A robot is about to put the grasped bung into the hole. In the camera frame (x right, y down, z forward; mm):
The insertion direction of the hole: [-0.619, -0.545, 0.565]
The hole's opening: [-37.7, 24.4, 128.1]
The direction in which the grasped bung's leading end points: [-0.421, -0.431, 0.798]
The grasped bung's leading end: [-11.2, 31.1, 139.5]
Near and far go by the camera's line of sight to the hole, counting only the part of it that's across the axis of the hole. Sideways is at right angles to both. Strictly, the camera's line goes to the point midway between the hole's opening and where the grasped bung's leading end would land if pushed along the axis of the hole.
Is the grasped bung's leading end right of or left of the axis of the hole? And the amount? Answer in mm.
19.2 mm right
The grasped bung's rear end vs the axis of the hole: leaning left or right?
left
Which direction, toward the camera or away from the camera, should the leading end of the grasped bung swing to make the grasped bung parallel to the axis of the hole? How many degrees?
17° toward
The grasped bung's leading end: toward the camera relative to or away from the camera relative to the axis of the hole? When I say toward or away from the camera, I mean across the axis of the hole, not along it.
away
